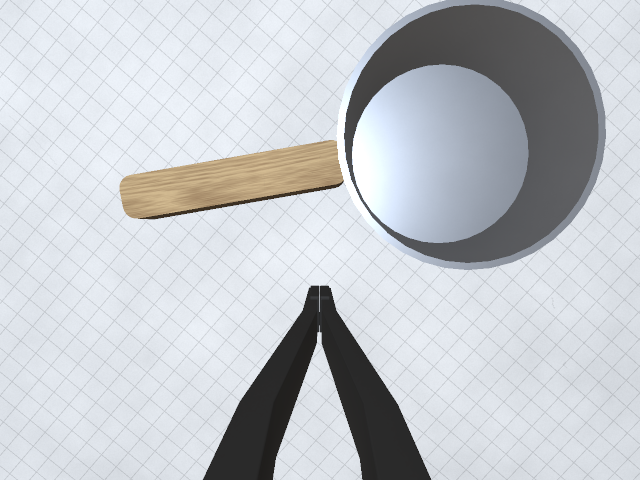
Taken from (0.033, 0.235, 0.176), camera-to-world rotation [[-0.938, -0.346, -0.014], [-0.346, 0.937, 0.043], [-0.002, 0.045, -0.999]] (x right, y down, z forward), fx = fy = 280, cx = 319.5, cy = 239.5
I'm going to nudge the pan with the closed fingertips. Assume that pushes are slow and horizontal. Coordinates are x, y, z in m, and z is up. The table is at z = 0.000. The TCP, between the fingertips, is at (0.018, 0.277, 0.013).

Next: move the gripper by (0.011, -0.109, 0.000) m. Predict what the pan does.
It slides, and turns clockwise by about 35° (seen from above).
